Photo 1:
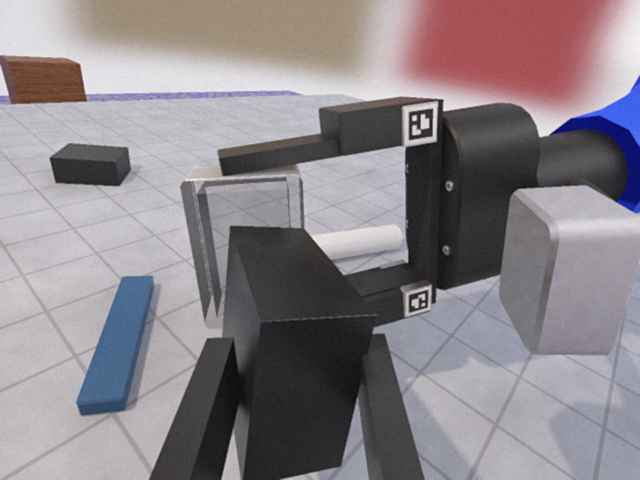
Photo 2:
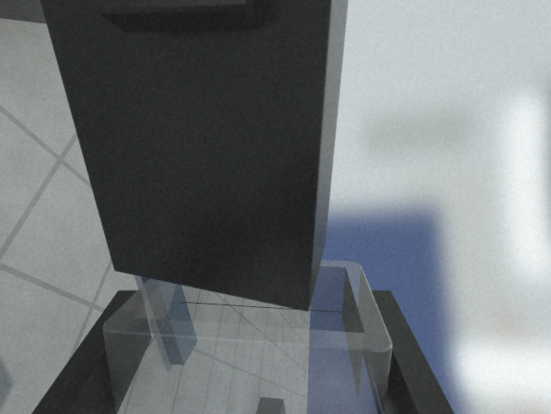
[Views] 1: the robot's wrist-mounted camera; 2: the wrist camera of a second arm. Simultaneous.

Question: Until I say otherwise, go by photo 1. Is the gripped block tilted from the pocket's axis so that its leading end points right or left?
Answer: Left
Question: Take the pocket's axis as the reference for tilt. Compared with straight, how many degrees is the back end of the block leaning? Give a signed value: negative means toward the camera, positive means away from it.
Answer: -2°
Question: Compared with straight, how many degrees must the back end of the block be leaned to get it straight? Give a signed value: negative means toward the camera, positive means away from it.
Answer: +2°
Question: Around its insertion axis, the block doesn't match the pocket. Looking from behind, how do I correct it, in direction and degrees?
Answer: Counter-clockwise by 11°
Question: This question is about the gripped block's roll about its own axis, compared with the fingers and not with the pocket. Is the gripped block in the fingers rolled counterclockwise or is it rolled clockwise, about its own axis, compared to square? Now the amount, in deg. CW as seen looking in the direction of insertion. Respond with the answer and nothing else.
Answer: Clockwise, 10°
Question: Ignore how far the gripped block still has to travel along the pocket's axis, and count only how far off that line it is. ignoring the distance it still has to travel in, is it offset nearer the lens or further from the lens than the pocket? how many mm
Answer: further from the lens, 6.9 mm
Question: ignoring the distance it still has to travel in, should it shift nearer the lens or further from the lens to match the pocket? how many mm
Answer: nearer the lens, 6.9 mm
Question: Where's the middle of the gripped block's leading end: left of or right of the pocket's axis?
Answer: Right
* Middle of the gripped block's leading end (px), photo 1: (261, 286)
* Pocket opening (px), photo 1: (250, 258)
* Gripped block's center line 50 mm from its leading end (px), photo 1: (292, 366)
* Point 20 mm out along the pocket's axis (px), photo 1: (248, 280)
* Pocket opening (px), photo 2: (255, 288)
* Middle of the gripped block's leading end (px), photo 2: (227, 256)
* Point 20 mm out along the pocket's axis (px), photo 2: (255, 228)
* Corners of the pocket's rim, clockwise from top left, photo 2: (183, 259), (345, 267), (364, 333), (132, 317)
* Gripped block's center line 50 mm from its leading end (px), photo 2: (213, 70)
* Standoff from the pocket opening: 12.4 mm
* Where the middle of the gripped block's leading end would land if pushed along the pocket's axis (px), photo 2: (228, 294)
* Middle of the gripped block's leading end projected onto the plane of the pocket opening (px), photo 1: (262, 272)
